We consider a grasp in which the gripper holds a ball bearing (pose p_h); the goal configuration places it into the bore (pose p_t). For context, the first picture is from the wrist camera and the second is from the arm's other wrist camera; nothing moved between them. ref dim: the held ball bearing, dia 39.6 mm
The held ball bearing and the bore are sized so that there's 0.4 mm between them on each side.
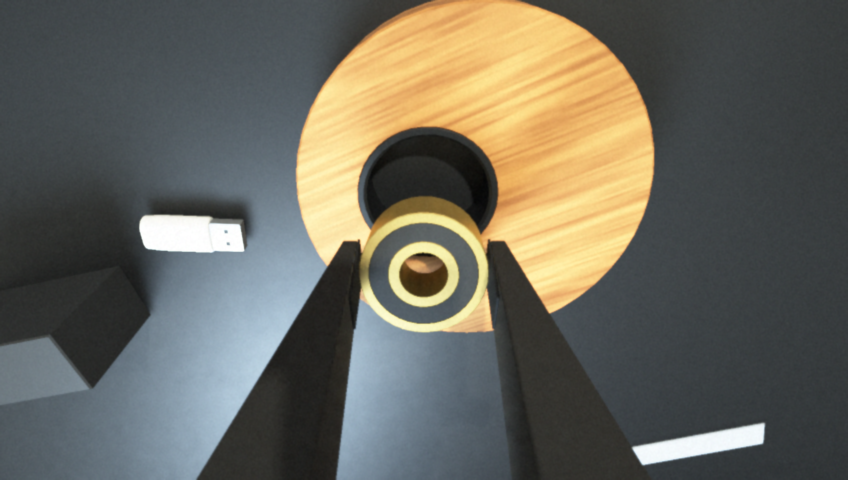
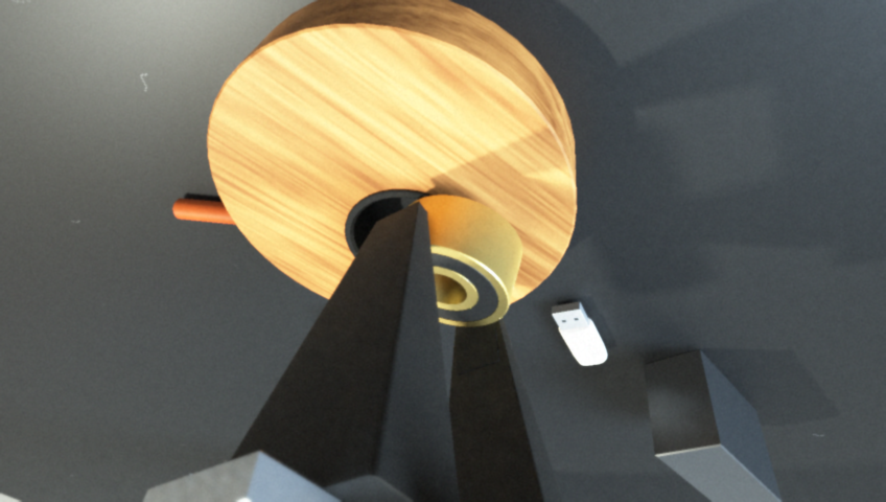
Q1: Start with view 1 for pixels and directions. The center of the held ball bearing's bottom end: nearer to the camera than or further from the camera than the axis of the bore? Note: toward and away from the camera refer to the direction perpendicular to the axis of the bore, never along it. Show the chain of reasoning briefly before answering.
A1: View 1: leading end at (424, 252), bore at (427, 197)
View 2: leading end at (459, 241), bore at (411, 246)
Let g be the gap along the axis, d the offset away from view 1's camera, and s the offset to the right in view 1
s ≈ -1.2 mm
In view 1 it looks 18.8 mm out along the axis: 0.41 g + 0.91 d + 0.01 s = 18.8
In view 2 it looks -5.7 mm out along the axis: 0.73 g - 0.48 d - 0.48 s = -5.7
Solving: g = 3.9 mm, d = 18.9 mm
So: Further
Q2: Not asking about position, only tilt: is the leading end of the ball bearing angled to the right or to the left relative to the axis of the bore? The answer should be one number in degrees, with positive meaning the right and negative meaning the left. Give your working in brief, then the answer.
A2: Leading end at (424, 252)
10 mm back along its center line: (424, 264)
If it were straight, that would be at (424, 268)
The difference has a component of 0.6 px to the left
At about 3.12 px/mm, that's 0.6 / 3.12 = 0.2 mm
Its back end leans asin(0.2 / 10) = 1° that way, so its leading end points to the right
So: +1
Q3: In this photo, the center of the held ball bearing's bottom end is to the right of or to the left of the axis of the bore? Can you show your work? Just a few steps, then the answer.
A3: Leading end at (424, 252), bore at (427, 197)
Gap along the axis ≈ 3.9 mm
Pushed straight in, it lands at (424, 246)
Its miss has a component of 3.6 px to the left
Scale that way ≈ 2.97 px/mm
Offset = 3.6 / 2.97 = 1.2 mm
So: Left
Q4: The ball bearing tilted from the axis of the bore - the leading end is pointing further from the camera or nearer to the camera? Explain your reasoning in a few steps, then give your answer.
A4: If it were straight, the ball bearing would be seen about 31° from end-on
It's seen about 21° from end-on
Its back end leans 31 - 21 = 10° nearer to the camera, so its leading end points further from the camera
So: Further
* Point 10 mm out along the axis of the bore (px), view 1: (428, 210)
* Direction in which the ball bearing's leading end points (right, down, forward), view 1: [0.02, -0.34, 0.94]
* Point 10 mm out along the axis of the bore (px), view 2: (404, 267)
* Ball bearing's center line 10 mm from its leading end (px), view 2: (450, 266)
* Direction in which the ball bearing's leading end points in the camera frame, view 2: [0.30, -0.76, 0.58]
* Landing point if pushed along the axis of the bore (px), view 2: (461, 232)
